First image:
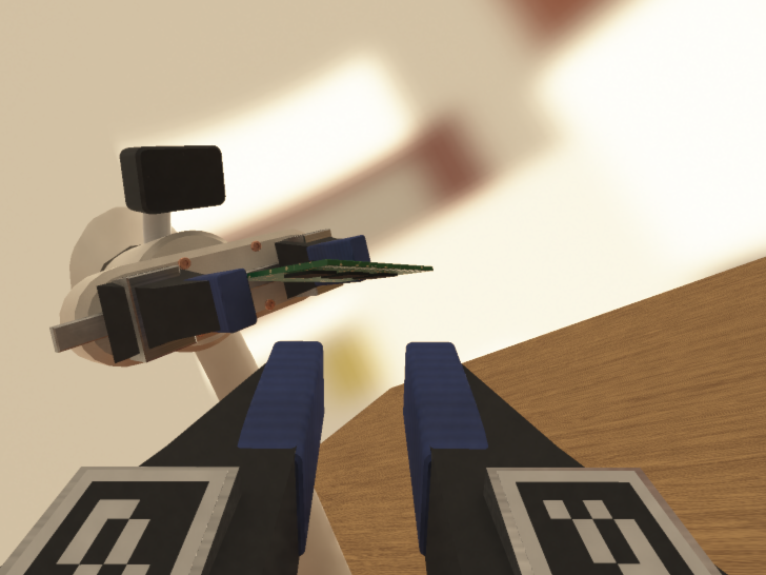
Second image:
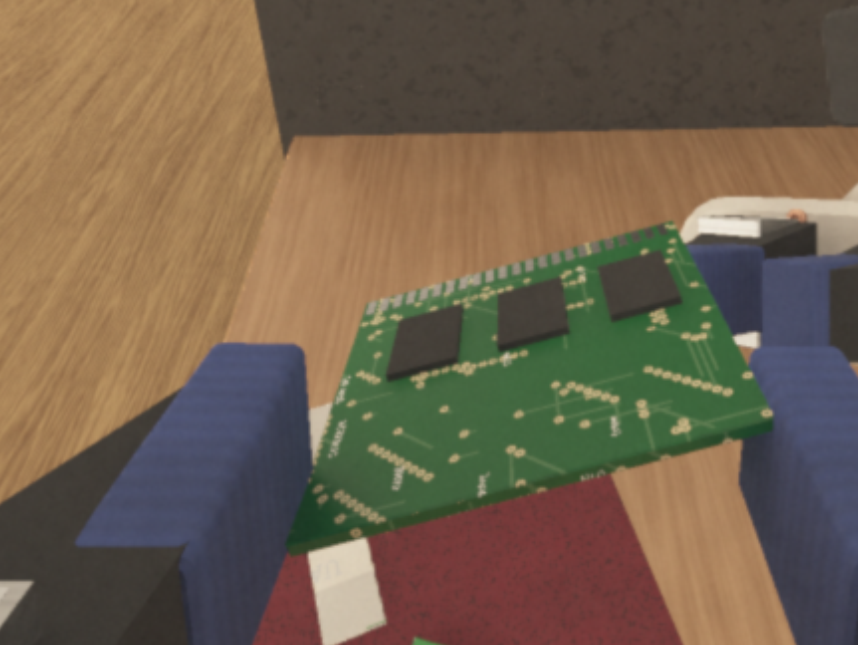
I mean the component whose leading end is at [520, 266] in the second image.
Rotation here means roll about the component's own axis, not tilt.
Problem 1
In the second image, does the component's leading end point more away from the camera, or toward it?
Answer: away
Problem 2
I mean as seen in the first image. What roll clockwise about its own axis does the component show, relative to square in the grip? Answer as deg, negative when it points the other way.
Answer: 16.0
